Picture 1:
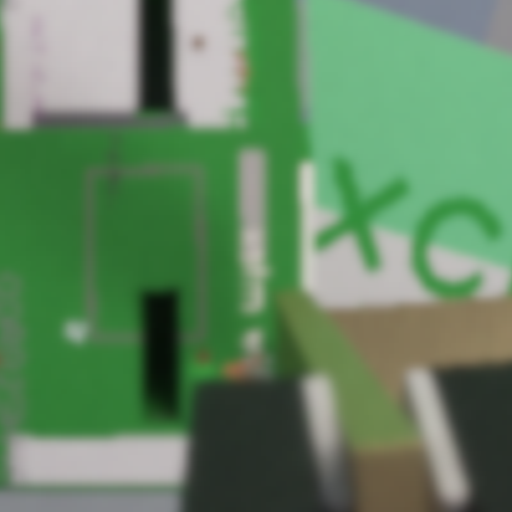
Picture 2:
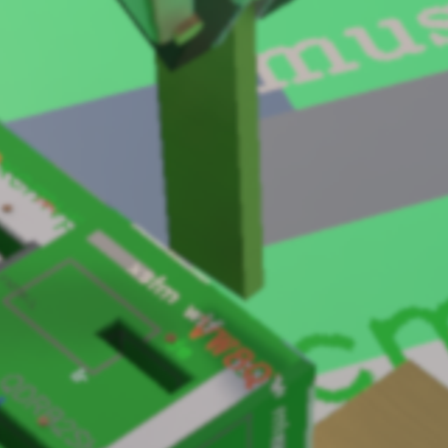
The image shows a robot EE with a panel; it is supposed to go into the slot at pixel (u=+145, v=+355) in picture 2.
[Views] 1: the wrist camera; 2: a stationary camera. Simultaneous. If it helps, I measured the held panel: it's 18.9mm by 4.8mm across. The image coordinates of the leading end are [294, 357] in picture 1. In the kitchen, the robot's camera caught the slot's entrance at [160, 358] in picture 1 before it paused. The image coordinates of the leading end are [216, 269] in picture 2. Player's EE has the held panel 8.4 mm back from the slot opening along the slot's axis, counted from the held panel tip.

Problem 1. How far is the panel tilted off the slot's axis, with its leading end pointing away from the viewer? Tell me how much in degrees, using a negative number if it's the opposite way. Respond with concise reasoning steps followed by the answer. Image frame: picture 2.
If it were straight, the panel would be seen about 46° from end-on
It's seen about 45° from end-on
Its rear end leans 46 - 45 = 1° toward the viewer, so its leading end points away from the viewer
Answer: +1
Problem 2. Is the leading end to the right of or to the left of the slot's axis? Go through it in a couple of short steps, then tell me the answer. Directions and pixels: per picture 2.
Leading end at [216, 269], slot at [145, 355]
Gap along the axis ≈ 8.4 mm
Pushed straight in, it lands at [215, 303]
Its miss has a component of 71.2 px to the right
Scale that way ≈ 5.61 px/mm
Offset = 71.2 / 5.61 = 12.7 mm
Answer: right
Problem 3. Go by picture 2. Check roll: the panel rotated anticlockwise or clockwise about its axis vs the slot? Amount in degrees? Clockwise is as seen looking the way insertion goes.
anticlockwise, 4°
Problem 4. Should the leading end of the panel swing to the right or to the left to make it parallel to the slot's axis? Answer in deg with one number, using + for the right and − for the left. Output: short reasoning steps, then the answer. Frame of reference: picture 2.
Leading end at [216, 269]
30 mm back along its center line: [209, 142]
If it were straight, that would be at [217, 139]
The difference has a component of 8.0 px to the left
At about 5.95 px/mm, that's 8.0 / 5.95 = 1.3 mm
Its rear end leans asin(1.3 / 30) = 2° that way, so its leading end points to the right
Answer: -2
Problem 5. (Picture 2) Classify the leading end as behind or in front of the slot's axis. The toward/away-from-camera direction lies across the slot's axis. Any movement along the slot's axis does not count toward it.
behind
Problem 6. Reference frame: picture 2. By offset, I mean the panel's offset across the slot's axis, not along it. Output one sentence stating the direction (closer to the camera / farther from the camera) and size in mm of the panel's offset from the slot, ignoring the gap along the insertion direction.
The panel is 13.0 mm farther from the camera.
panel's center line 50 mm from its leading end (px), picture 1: [337, 449]
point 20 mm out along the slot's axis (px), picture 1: [163, 389]
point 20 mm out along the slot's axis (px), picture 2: [143, 273]
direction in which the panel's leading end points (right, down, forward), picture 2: [0.03, 0.59, 0.81]
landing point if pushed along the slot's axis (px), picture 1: [287, 346]
